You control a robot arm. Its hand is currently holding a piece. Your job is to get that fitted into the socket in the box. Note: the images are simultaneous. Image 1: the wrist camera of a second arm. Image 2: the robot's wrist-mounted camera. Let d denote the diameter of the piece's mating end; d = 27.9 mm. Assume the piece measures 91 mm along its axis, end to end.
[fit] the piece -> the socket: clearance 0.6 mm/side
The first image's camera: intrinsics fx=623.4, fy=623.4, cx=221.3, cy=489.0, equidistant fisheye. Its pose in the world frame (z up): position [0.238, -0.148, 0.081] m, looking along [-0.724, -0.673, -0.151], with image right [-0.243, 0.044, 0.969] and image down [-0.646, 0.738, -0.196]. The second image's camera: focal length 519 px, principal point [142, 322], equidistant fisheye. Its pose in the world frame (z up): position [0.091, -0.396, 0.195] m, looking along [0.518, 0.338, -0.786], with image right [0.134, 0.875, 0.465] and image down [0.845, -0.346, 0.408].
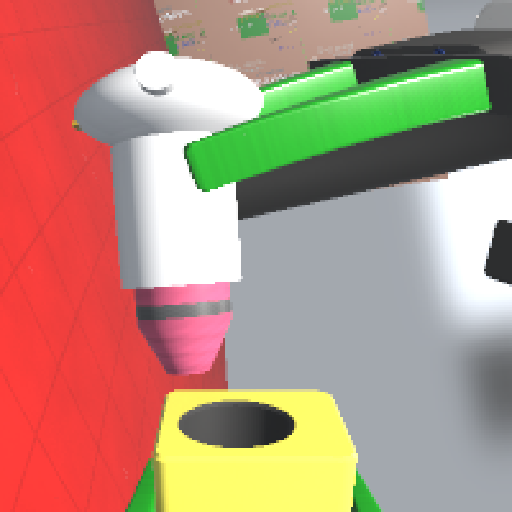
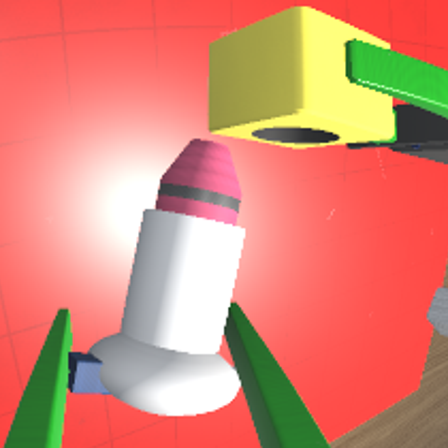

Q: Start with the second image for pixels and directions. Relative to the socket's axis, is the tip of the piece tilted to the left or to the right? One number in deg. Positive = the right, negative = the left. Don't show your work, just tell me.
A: +9
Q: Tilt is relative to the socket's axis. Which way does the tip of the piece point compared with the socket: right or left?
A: Right
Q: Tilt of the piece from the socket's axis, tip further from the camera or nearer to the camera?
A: Further
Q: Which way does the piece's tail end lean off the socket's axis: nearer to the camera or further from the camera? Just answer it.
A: Nearer
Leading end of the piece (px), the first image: [188, 370]
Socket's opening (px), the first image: [237, 422]
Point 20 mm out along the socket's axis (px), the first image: [237, 349]
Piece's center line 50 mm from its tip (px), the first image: [175, 203]
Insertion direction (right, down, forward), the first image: [0.00, 0.87, 0.50]
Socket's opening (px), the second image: [295, 136]
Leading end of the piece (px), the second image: [209, 144]
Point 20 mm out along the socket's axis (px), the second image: [294, 192]
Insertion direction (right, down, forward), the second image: [0.03, -0.98, -0.18]
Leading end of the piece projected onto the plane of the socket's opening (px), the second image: [210, 129]
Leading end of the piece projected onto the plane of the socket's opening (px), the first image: [188, 387]
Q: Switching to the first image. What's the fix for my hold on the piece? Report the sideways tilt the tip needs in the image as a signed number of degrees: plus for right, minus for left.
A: -4°
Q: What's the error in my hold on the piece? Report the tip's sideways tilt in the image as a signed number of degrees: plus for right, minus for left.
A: 4°
